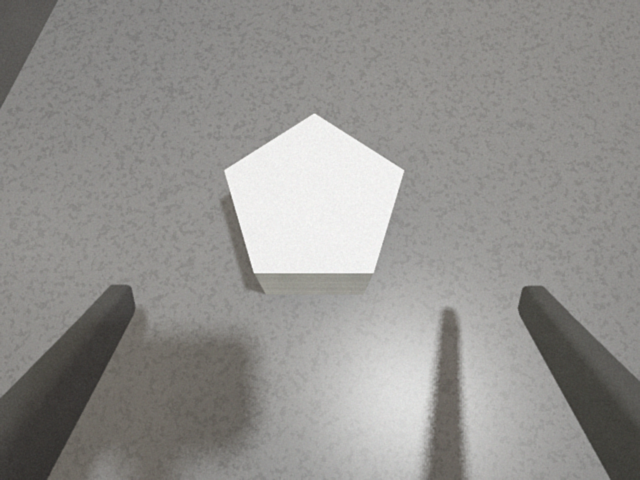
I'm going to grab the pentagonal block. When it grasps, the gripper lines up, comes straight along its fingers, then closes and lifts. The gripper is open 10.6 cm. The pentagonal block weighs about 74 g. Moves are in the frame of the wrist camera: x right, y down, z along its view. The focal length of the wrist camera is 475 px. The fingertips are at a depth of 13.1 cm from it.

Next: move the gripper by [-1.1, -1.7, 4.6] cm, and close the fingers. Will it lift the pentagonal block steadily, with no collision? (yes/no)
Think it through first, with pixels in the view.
Open fingertips: [151, 237] and [436, 238]
Their height above the table: 1.1 cm
Way in: clear.
The fingers overlap it by 2.9 cm from their tips.
Width at the pads: 5.0 cm
Once gripped, the pads press on it about 20° from head-on.
Weight: about 74 g
Center of mass: [314, 215]
The pads can hold that.
Answer: yes

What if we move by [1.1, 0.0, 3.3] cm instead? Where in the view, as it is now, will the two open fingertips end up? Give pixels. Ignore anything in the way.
[203, 285] and [510, 286]

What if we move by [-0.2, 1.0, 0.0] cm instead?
[128, 335] and [514, 336]

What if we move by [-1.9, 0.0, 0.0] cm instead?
[64, 297] and [450, 298]
